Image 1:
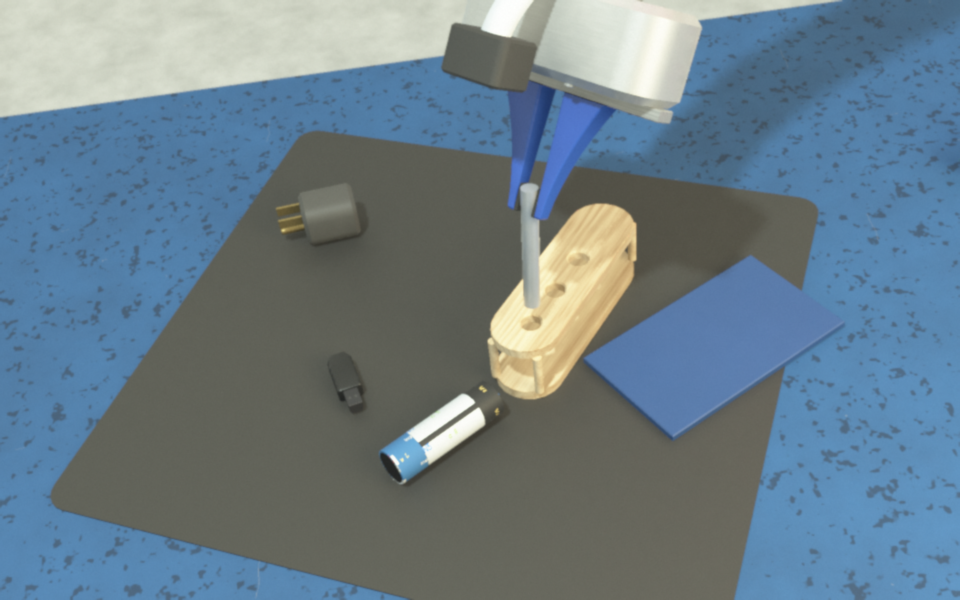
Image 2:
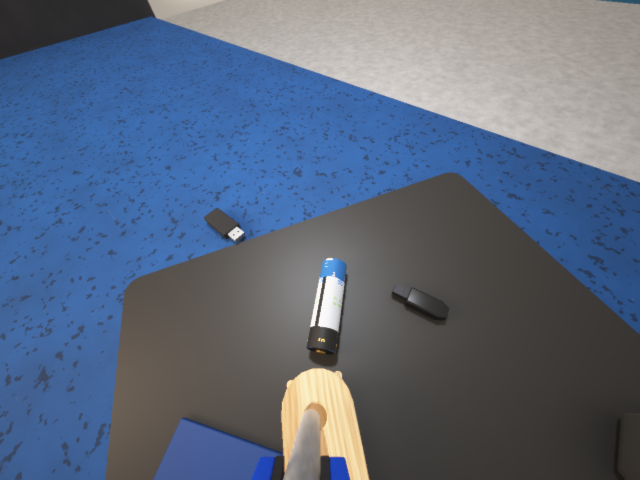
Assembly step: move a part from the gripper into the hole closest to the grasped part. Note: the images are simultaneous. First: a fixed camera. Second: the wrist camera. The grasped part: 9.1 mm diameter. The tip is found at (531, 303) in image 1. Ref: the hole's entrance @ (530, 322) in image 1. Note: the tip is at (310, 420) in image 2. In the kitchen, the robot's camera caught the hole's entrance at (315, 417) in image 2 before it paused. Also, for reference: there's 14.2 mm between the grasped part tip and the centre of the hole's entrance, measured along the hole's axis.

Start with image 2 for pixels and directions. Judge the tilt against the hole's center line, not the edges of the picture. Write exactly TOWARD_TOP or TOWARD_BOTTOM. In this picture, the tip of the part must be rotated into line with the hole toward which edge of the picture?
TOWARD_BOTTOM

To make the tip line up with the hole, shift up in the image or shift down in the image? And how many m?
up, 0.001 m

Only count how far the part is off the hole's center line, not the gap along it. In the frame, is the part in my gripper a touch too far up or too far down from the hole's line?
down
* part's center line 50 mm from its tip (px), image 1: (530, 224)
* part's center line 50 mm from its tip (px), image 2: (304, 466)
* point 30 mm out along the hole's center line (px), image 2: (310, 421)
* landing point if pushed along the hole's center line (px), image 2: (313, 418)
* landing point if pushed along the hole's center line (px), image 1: (533, 322)

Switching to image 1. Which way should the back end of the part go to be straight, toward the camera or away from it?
Toward the camera, by 9°.

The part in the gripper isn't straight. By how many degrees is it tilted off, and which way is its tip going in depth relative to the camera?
9°, tip toward the camera
